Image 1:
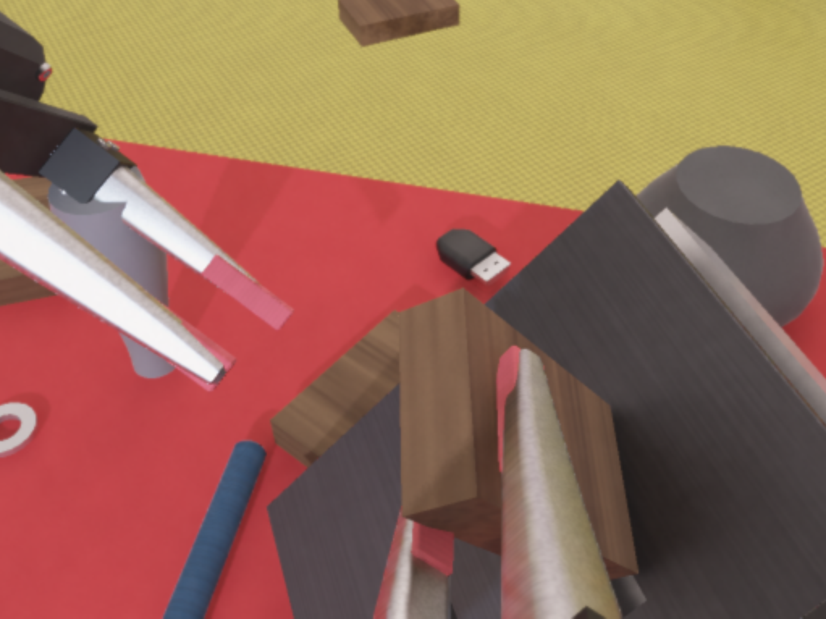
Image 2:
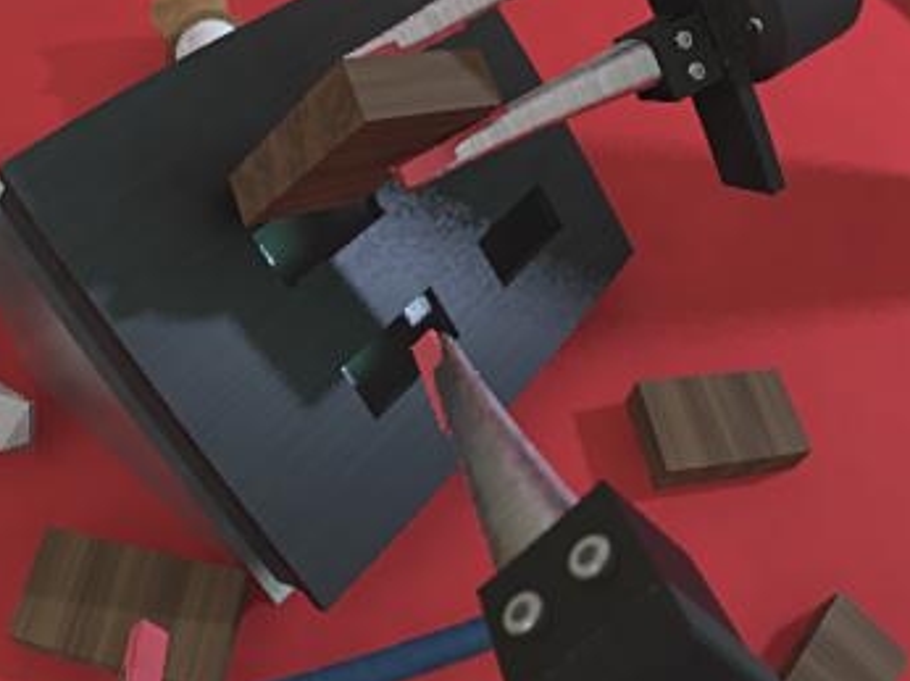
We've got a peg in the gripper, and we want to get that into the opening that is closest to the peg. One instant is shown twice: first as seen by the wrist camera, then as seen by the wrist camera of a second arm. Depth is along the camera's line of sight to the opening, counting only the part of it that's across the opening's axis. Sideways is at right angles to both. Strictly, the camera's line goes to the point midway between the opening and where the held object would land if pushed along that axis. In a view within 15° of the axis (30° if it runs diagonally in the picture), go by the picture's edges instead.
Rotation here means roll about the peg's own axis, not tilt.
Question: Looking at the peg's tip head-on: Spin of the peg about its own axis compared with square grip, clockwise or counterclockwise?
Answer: Counterclockwise
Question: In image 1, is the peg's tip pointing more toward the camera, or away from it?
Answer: Away
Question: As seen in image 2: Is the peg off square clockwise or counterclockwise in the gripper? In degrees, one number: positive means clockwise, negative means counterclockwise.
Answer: 21
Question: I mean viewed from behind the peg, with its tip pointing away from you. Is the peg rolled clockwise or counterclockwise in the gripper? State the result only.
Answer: Clockwise
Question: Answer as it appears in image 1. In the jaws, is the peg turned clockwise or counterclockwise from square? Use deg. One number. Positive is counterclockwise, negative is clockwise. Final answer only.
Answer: -21
